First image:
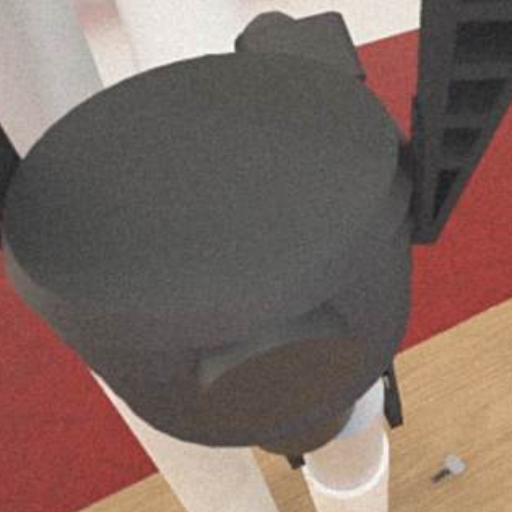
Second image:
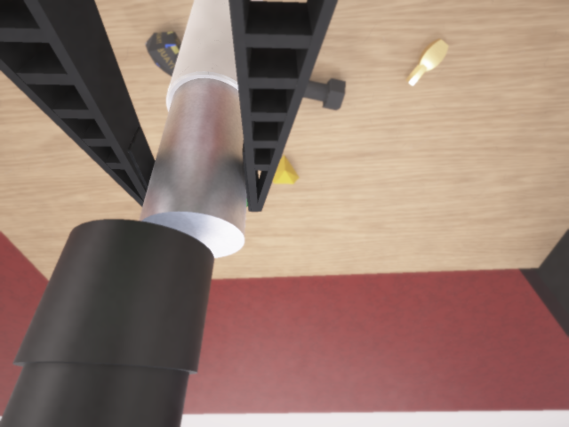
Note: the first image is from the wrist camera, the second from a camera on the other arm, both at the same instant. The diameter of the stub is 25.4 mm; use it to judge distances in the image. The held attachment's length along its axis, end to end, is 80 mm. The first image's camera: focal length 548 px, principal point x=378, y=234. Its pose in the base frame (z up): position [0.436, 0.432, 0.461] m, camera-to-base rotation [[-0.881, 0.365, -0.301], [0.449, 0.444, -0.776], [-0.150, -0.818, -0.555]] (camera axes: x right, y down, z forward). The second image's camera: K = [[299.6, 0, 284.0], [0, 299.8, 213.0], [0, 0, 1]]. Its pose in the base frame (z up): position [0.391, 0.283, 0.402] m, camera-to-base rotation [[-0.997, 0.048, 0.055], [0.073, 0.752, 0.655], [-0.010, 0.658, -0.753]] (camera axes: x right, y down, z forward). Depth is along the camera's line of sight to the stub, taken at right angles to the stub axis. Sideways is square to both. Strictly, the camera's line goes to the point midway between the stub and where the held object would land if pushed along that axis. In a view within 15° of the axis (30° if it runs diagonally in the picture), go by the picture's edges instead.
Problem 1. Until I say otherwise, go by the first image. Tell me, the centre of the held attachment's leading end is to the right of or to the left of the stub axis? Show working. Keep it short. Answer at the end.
Leading end at x=296, y=392, stub at x=335, y=390
Gap along the axis ≈ 4.1 mm
Pushed straight on, it lands at x=298, y=399
Its miss has a component of 38.1 px to the left
Scale that way ≈ 3.92 px/mm
Offset = 38.1 / 3.92 = 9.7 mm
=> Left
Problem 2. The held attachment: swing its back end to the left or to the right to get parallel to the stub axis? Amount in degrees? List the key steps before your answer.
Leading end at x=296, y=392
50 mm back along its center line: x=254, y=279
If it were straight, that would be at x=262, y=277
The difference has a component of 9.2 px to the left
At about 5.63 px/mm, that's 9.2 / 5.63 = 1.6 mm
Its back end leans asin(1.6 / 50) = 2° that way, so its leading end points to the right
=> Right, 2°
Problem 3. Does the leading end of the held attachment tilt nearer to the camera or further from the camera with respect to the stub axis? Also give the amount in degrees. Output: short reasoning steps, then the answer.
If it were straight, the held attachment would be seen about 25° from end-on
It's seen about 26° from end-on
Its back end leans 26 - 25 = 1° further from the camera, so its leading end points nearer to the camera
=> Nearer, 1°
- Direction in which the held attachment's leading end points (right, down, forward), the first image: [0.04, 0.64, 0.77]
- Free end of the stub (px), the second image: x=192, y=238
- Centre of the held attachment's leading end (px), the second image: x=147, y=251
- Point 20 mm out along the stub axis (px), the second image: x=178, y=322
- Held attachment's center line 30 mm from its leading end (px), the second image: x=105, y=402
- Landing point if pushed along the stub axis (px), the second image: x=151, y=235
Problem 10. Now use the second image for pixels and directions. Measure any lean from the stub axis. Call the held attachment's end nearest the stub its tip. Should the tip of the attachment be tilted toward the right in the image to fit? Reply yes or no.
no
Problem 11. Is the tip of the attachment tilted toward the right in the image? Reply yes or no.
yes
